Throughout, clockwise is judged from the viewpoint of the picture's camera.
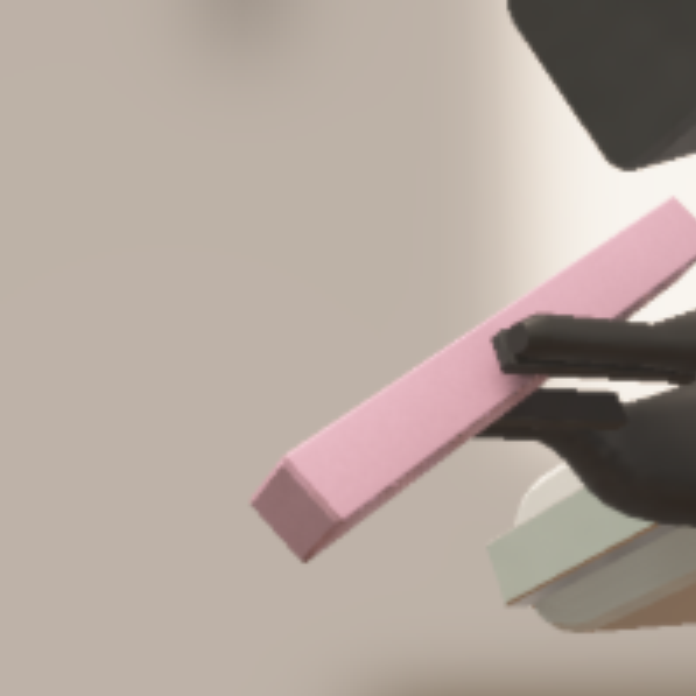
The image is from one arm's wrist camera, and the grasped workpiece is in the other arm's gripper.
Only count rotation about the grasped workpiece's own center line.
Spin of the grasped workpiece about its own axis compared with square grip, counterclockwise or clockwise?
Counterclockwise
